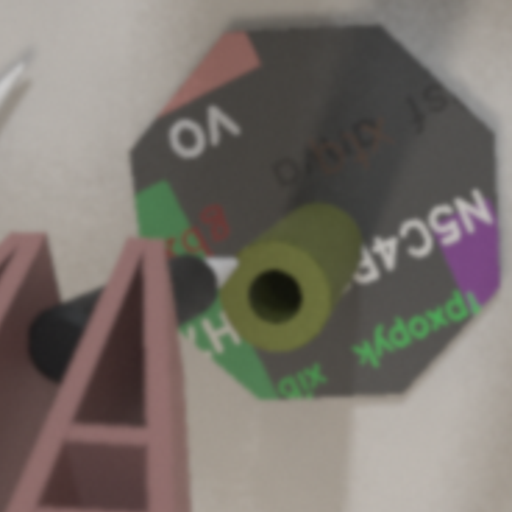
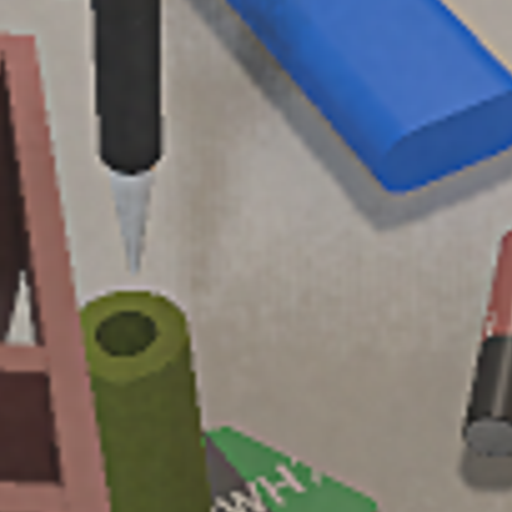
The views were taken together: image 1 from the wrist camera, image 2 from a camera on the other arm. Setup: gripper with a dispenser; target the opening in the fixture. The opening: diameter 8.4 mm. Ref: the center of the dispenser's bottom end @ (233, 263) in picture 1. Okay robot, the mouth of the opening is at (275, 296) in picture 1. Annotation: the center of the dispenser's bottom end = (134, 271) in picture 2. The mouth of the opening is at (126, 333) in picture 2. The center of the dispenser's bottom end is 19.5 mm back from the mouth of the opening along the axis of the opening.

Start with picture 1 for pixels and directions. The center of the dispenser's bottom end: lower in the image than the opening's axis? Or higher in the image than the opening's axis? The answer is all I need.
Higher
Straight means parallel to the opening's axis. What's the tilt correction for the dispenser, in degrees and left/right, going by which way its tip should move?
5.0° left
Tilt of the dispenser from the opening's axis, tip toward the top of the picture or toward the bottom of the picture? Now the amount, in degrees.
Down, 0.3°
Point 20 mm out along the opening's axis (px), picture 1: (253, 320)
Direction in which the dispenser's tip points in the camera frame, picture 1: [0.10, -0.29, 0.95]
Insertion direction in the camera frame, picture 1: [0.01, -0.30, 0.95]
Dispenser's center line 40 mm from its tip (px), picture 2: (126, 22)
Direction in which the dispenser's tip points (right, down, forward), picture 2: [-0.05, 0.64, 0.77]
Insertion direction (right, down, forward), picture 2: [0.04, 0.63, 0.77]
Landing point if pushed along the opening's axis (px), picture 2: (150, 373)
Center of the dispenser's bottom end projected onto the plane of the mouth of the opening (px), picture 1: (256, 245)
